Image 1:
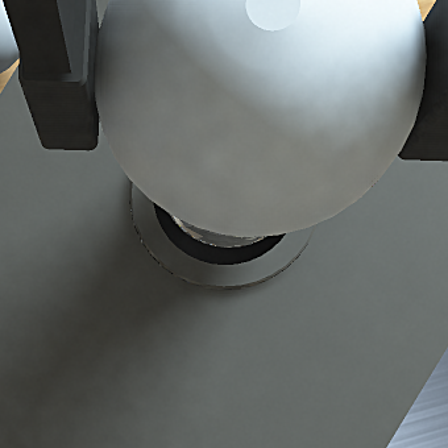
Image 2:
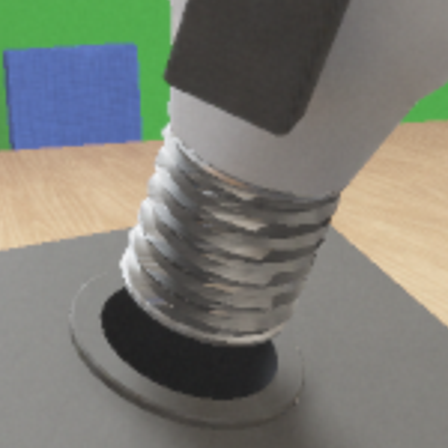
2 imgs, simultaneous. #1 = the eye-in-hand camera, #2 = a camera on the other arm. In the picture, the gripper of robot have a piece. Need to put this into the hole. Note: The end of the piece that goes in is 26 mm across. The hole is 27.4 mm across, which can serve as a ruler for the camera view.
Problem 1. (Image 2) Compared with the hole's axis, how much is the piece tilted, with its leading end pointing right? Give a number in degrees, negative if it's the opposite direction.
0
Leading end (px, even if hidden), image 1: (228, 180)
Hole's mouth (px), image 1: (225, 193)
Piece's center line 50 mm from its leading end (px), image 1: (253, 82)
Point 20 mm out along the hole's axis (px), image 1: (233, 164)
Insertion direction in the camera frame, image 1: [0.07, 0.07, 1.00]
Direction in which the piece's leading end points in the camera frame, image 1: [0.07, 0.07, 0.99]
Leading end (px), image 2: (204, 293)
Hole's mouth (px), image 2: (190, 337)
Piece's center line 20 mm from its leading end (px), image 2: (249, 176)
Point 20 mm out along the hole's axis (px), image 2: (233, 226)
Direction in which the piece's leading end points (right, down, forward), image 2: [-0.27, 0.74, 0.61]
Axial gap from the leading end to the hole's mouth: 8 mm
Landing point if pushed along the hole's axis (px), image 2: (188, 336)
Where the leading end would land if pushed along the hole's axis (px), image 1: (225, 191)
